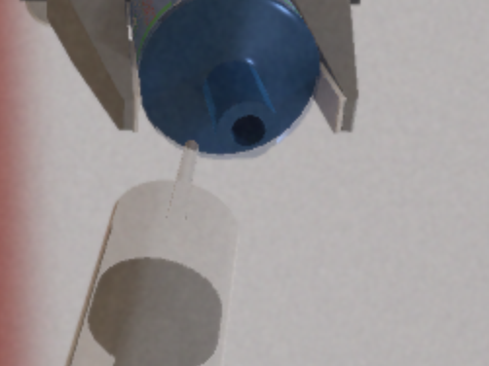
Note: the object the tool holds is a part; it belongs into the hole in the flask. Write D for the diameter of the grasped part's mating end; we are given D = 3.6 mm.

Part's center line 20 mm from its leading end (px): (177, 213)
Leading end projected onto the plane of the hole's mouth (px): (191, 143)
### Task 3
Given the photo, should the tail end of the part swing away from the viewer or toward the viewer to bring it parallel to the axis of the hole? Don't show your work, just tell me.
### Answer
Toward
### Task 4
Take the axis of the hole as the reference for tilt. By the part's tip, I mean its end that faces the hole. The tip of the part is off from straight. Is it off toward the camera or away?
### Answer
toward
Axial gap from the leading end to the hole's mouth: 1 mm
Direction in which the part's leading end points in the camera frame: [0.20, -0.61, 0.77]
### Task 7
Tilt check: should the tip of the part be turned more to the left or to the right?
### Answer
left
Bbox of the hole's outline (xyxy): [231, 115, 265, 146]
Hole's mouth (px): (248, 130)
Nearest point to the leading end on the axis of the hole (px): (249, 133)
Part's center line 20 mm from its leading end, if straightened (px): (203, 196)
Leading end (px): (191, 145)
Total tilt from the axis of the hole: 17.5 deg
